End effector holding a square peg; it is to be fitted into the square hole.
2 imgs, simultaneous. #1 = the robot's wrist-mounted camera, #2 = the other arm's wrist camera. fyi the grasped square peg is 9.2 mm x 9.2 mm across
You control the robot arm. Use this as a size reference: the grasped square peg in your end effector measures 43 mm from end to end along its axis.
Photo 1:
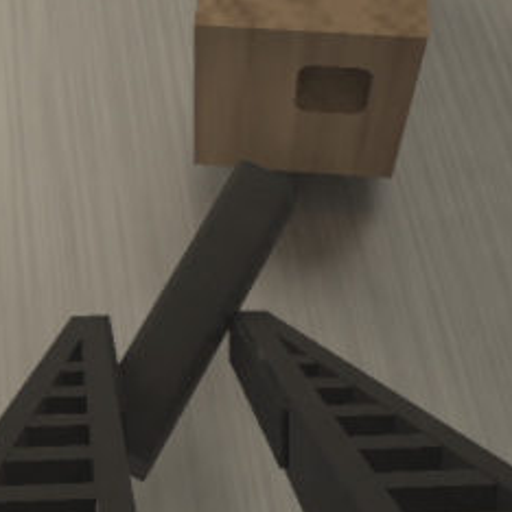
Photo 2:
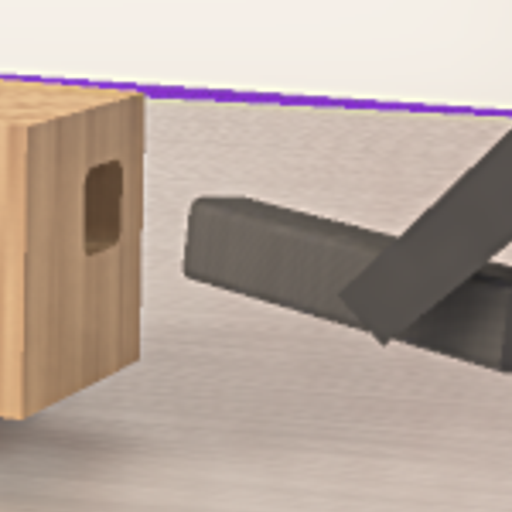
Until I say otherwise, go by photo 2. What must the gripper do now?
Tilt the square peg's tail end 6° toward the top of the picture and 21° to the far side, pivoting on its tip. Turn it 5° counterclockwise, as seen from its tail end. Move the square peg 2 mm toward the top of the picture and 8 mm to the far side. Then slide it straight in.
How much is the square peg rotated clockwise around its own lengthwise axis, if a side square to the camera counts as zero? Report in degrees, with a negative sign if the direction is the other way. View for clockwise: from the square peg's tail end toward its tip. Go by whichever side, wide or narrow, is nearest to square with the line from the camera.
-13
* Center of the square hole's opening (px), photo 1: (332, 90)
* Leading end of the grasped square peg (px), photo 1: (266, 187)
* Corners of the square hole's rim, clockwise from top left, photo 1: (298, 64), (374, 69), (365, 115), (293, 110)
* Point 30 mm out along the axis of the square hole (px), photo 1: (324, 269)
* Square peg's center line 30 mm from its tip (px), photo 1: (163, 366)
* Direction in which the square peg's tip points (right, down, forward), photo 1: [0.49, -0.78, 0.38]
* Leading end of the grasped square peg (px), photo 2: (215, 237)
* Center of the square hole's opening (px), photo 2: (103, 207)
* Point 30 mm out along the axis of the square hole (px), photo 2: (348, 235)
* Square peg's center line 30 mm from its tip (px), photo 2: (426, 296)
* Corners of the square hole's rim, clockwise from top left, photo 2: (84, 169), (122, 156), (121, 243), (82, 259)
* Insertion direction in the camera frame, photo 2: [-0.87, -0.06, 0.48]
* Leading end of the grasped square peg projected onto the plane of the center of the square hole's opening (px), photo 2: (71, 220)
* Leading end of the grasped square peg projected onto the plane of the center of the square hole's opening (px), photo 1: (273, 87)
